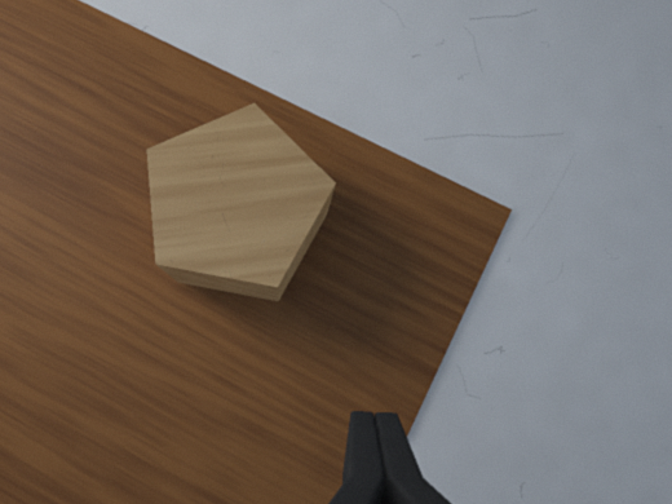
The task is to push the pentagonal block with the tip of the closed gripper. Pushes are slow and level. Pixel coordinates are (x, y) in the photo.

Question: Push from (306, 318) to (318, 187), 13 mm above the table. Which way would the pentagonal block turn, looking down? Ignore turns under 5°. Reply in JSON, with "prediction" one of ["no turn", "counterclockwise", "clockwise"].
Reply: {"prediction": "counterclockwise"}
